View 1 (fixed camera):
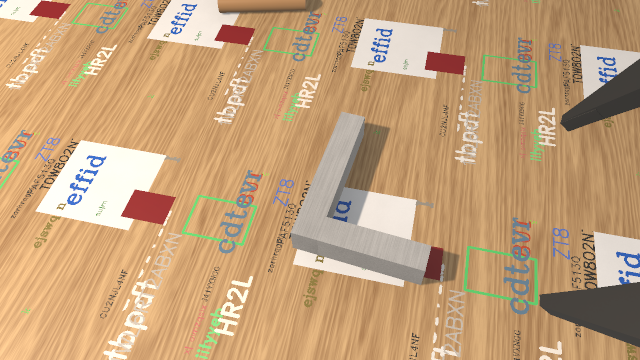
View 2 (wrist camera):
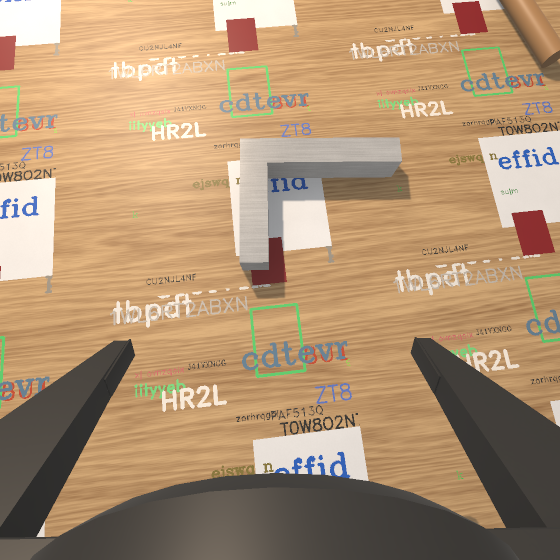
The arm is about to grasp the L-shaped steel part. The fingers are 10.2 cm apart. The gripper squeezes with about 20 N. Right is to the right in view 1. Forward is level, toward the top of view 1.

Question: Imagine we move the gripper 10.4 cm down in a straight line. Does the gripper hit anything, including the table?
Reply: Yes
